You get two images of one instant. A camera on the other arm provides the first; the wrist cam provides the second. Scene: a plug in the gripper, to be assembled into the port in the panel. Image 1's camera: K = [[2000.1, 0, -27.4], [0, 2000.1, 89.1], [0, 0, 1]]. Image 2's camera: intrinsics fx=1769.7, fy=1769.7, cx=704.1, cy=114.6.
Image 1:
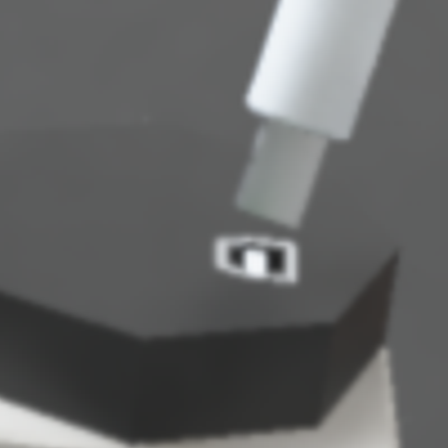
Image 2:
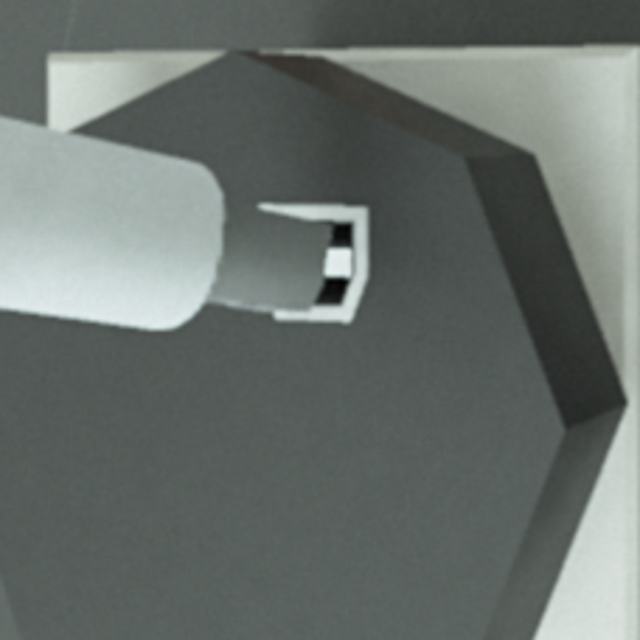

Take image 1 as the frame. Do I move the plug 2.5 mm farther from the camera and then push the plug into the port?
No. Tilt the plug's rear end 11° left and 18° closer to the camera, pivoting on its leading end. Then make that move, and guide it straight in.
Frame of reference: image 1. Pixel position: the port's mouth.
(256, 258)
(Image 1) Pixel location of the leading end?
(264, 215)
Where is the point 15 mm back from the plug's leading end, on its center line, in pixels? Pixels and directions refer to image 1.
(304, 99)
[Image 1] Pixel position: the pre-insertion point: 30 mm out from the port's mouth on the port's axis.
(285, 34)
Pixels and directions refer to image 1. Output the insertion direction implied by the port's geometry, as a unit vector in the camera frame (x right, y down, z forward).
[-0.06, 0.92, 0.39]
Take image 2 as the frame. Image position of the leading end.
(294, 268)
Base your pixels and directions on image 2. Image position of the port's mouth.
(313, 262)
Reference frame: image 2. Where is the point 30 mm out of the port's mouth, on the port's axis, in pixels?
(87, 296)
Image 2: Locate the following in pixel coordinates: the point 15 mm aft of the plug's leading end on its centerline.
(142, 239)
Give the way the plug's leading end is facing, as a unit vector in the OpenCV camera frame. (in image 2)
[0.58, 0.21, 0.79]
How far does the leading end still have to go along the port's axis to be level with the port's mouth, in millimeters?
7.1 mm
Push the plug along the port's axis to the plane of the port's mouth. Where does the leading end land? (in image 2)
(339, 261)
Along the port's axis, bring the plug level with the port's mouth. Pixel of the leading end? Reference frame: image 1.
(257, 267)
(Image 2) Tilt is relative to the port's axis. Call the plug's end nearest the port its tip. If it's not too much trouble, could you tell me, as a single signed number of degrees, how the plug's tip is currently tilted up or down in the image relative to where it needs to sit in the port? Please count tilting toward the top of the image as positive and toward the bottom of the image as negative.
-15°
